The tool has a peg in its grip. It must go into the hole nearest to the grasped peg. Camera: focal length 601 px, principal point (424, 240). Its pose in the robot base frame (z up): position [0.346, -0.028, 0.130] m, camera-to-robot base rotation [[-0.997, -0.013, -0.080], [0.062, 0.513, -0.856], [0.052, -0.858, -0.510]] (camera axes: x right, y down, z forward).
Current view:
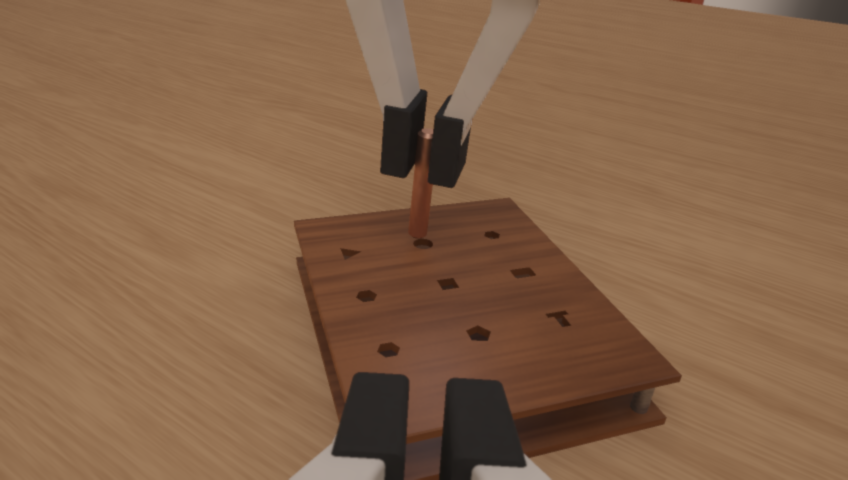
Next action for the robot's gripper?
Swing the peg's tail end 3° to the left and 2° away from the viewer, pivoting on its tip. Shift the peg 2.2 mm to the right and 0.7 mm toward the viewer. Then push it straight in.

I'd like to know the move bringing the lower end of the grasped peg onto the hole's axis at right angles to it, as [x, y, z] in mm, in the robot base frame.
[-2.2, 0.9, 0.0]

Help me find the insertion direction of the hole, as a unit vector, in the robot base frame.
[0.00, 0.00, -1.00]

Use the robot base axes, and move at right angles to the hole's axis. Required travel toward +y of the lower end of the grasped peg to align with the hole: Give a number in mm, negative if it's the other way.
+0.9

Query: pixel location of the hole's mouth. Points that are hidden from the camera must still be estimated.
(423, 243)

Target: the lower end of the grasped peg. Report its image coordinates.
(417, 235)

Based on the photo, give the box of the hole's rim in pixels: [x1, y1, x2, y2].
[413, 238, 433, 249]

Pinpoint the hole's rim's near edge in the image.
(422, 249)

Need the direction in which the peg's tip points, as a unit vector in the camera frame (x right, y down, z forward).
[-0.10, 0.83, 0.54]

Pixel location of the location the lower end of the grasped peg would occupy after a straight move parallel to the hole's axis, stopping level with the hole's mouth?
(416, 242)

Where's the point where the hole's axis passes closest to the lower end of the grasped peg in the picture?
(423, 236)

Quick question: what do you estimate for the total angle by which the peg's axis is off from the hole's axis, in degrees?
4°
